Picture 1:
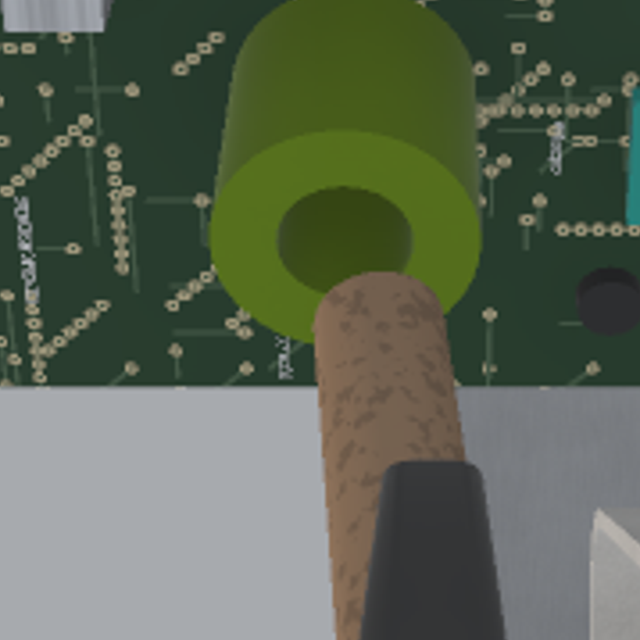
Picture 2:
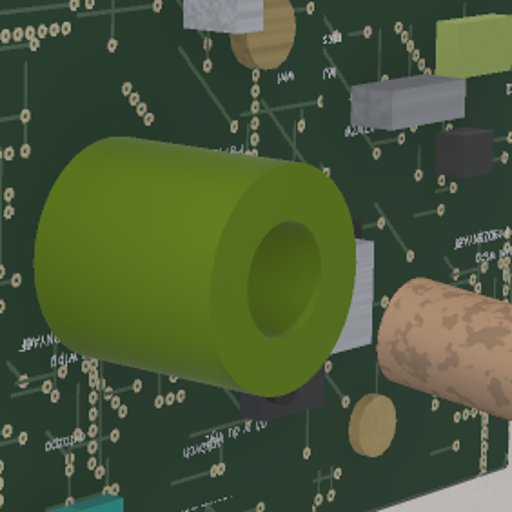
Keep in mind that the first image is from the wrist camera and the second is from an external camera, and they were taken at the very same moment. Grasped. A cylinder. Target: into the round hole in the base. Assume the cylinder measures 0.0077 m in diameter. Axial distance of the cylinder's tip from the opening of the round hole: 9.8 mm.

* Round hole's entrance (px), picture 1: [345, 242]
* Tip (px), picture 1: [378, 323]
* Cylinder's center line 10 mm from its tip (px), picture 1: [392, 446]
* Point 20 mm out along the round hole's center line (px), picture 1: [331, 474]
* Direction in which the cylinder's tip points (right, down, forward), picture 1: [-0.10, -0.45, 0.89]
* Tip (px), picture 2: [410, 330]
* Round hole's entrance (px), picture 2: [284, 280]
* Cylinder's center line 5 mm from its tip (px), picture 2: [468, 348]
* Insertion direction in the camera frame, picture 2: [-0.68, -0.11, 0.72]
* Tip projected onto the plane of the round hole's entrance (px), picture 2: [299, 308]
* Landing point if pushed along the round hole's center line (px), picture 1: [382, 219]

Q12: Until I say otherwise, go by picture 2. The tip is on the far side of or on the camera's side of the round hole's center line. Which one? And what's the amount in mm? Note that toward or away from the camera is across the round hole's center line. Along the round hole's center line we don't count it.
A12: 2.4 mm to the far side

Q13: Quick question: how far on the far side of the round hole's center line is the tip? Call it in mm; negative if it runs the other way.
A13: 2.4

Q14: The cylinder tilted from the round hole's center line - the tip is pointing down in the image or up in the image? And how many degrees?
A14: 5.5° up

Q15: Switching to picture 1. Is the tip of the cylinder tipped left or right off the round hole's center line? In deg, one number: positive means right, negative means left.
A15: -5.7

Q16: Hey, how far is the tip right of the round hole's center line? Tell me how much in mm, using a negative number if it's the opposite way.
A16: 2.3

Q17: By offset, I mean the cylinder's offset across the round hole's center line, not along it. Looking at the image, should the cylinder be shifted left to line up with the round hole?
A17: Yes
